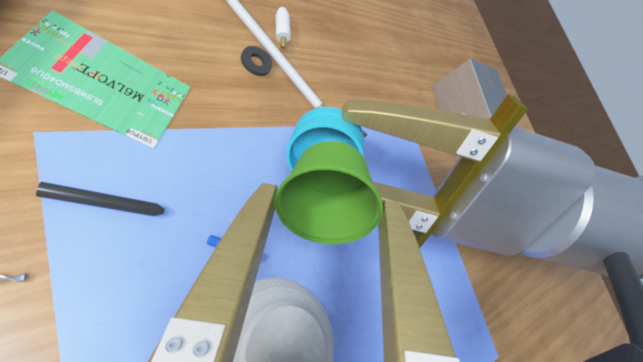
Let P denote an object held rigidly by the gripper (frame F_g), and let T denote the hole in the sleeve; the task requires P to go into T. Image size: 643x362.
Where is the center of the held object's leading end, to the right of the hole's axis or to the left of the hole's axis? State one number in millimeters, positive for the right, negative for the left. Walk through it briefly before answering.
Leading end at [332, 170], hole at [324, 159]
Gap along the axis ≈ 11.7 mm
Pushed straight in, it lands at [334, 158]
Its miss has a component of 9.0 px to the right
Scale that way ≈ 1.7 px/mm
Offset = 9.0 / 1.7 = 5.3 mm
=> 5.3
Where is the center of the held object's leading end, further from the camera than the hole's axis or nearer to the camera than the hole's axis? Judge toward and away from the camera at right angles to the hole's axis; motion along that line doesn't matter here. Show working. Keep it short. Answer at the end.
Leading end at [332, 170], hole at [324, 159]
Gap along the axis ≈ 11.7 mm
Pushed straight in, it lands at [334, 158]
Its miss has a component of 2.3 px nearer to the camera
Scale that way ≈ 1.43 px/mm
Offset = 2.3 / 1.43 = 1.6 mm
=> nearer
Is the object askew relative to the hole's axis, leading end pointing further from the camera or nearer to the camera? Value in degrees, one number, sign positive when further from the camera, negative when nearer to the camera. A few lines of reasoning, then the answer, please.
Leading end at [332, 170]
30 mm back along its center line: [328, 208]
If it were straight, that would be at [327, 205]
The difference has a component of 3.3 px further from the camera
At about 1.55 px/mm, that's 3.3 / 1.55 = 2.1 mm
Its rear end leans asin(2.1 / 30) = 4° that way, so its leading end points nearer to the camera
=> -4
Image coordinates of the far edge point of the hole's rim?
[320, 187]
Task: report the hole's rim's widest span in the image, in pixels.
72 px
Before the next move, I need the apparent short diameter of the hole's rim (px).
60 px
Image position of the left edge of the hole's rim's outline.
[289, 153]
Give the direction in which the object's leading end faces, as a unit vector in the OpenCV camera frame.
[0.09, -0.65, 0.75]
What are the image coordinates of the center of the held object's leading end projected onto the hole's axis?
[322, 170]
